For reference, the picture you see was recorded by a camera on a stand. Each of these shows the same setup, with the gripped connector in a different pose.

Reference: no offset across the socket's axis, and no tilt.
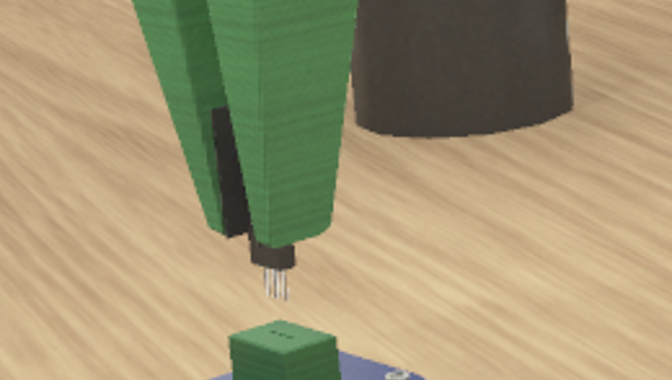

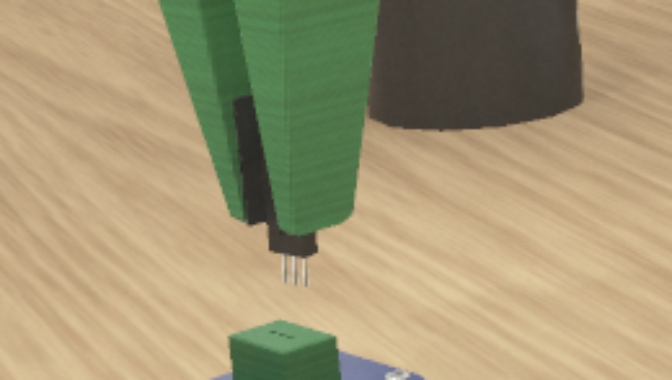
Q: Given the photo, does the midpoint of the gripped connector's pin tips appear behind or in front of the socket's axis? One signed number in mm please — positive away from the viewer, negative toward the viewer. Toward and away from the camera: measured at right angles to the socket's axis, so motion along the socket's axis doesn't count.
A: +8.1
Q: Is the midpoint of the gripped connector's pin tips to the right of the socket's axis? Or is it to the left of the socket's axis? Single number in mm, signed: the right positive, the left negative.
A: +3.6
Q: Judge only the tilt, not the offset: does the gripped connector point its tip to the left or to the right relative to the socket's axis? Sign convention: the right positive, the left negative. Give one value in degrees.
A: -1
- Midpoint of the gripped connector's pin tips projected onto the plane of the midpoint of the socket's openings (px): [300, 319]

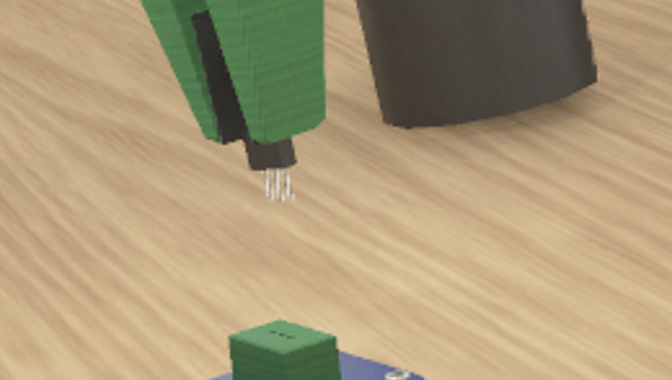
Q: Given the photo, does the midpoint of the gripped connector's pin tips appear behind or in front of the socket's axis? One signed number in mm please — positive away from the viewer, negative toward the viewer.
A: +1.9
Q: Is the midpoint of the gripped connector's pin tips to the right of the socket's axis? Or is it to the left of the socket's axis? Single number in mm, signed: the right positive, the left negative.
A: +2.7
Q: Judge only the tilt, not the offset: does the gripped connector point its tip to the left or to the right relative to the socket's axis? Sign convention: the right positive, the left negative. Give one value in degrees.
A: +7
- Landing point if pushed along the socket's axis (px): [296, 330]
